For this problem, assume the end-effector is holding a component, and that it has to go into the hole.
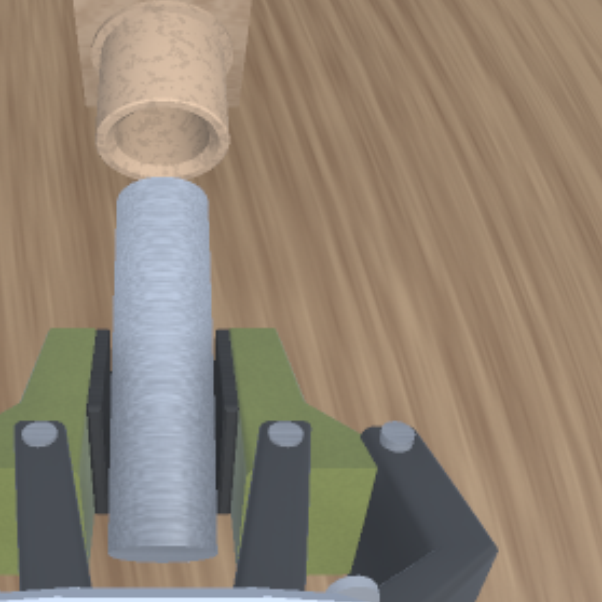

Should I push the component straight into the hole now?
Yes. It's lined up and straight, so slide it straight in.
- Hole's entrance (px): (162, 144)
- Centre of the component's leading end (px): (162, 203)
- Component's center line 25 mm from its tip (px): (162, 322)
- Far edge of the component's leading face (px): (162, 228)
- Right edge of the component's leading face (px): (207, 204)
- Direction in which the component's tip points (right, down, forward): [0.00, -0.94, 0.34]
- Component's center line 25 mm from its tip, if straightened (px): (162, 323)
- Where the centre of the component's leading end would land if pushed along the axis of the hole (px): (162, 144)
